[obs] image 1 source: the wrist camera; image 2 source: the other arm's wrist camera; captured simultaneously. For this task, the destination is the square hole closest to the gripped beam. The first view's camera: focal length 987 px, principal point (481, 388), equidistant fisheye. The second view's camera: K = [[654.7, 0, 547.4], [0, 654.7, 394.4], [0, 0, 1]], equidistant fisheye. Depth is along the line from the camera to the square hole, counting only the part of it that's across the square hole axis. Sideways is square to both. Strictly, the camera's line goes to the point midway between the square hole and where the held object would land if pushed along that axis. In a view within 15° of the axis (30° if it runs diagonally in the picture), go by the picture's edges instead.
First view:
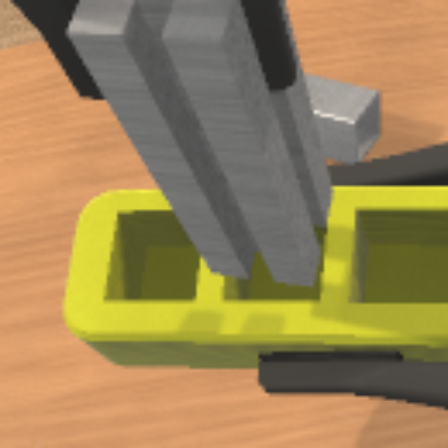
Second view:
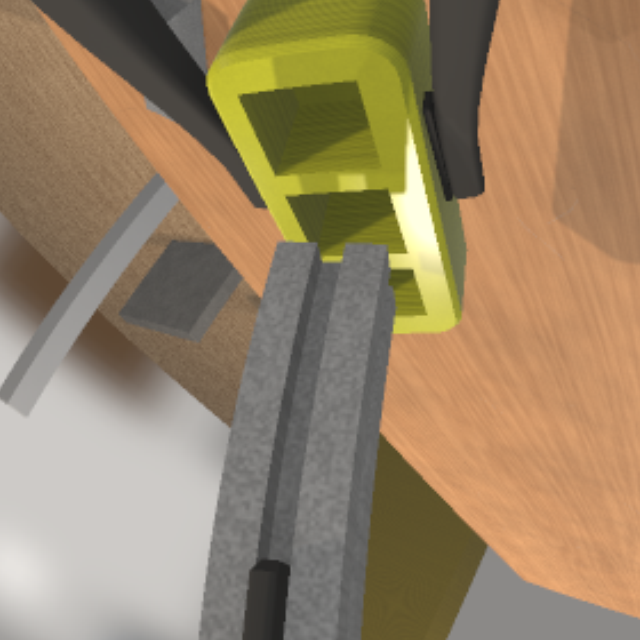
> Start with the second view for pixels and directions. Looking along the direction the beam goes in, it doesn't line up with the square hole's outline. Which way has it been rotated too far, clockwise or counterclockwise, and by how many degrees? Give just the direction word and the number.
clockwise 7
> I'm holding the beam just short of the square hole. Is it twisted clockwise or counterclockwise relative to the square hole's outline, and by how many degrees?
Clockwise, 7 degrees.
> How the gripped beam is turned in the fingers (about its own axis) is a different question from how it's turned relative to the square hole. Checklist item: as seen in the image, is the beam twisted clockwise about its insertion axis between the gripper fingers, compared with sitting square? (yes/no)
Yes
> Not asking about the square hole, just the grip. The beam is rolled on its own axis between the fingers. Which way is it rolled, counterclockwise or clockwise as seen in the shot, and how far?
Clockwise, 8°
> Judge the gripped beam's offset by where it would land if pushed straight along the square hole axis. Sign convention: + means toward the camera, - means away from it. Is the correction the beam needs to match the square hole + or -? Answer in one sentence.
The correction is -.
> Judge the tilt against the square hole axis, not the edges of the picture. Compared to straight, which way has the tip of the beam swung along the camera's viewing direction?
Away from the camera
